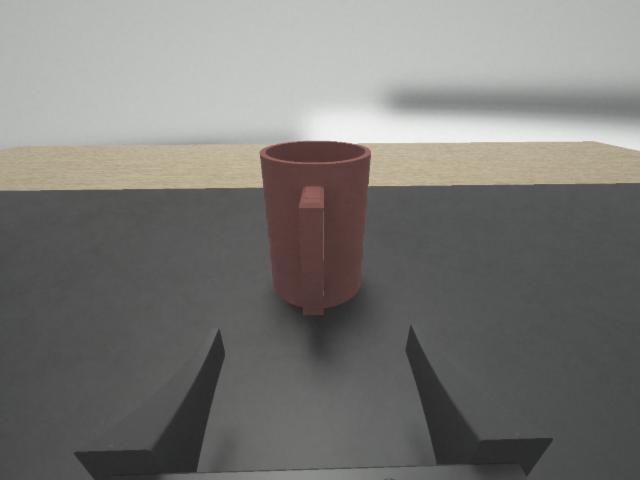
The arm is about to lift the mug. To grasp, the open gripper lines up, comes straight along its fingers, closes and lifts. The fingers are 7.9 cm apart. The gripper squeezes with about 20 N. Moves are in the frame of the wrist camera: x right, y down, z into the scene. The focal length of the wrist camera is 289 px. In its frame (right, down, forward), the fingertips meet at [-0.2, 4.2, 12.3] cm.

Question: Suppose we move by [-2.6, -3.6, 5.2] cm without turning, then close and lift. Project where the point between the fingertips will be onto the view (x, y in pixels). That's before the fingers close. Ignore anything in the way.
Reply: [274, 250]

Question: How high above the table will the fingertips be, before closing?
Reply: 5.2 cm

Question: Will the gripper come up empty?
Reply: No.

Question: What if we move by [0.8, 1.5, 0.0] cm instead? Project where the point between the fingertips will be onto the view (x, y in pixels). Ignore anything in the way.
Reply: [334, 373]

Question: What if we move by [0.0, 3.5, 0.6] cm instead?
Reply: [315, 413]

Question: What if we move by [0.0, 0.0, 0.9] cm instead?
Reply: [316, 332]
